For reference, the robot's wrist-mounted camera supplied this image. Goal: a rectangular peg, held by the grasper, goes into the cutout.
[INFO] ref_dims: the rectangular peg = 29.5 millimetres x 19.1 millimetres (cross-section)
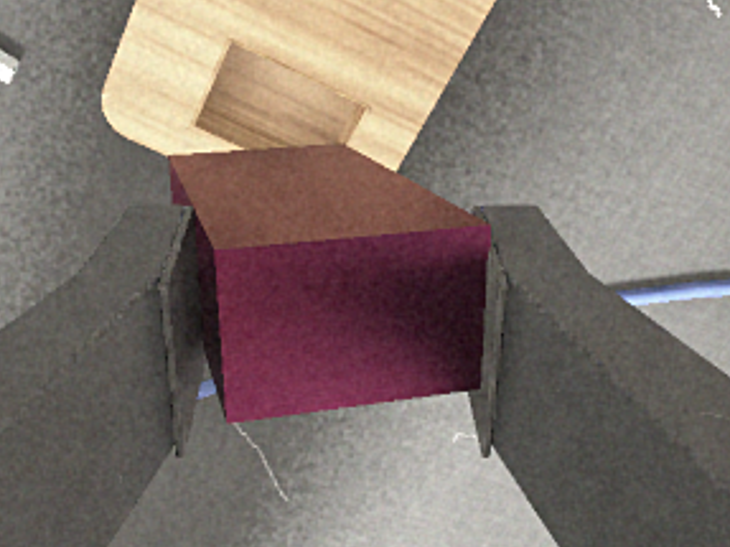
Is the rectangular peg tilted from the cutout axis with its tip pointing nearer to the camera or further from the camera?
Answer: Further

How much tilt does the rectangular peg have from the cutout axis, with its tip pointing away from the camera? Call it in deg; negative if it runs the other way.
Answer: 17.2

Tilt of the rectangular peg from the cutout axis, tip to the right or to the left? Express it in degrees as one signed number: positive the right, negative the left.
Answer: -12.0

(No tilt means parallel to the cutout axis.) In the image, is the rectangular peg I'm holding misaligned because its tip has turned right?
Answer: No

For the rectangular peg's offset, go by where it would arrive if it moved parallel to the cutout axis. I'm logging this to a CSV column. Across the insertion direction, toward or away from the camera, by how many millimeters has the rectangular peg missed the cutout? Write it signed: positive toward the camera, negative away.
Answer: -1

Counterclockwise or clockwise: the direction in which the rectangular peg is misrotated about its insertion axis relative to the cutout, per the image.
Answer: counterclockwise

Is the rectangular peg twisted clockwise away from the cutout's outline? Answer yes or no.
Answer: No
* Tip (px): (260, 204)
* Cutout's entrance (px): (279, 118)
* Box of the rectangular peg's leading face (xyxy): [168, 143, 345, 267]
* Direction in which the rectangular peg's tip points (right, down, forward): [-0.25, -0.29, 0.93]
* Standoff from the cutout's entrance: 38 mm
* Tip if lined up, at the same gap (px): (263, 200)
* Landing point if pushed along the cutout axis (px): (277, 123)
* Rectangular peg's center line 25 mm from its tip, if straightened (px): (245, 281)
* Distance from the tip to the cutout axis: 1 mm
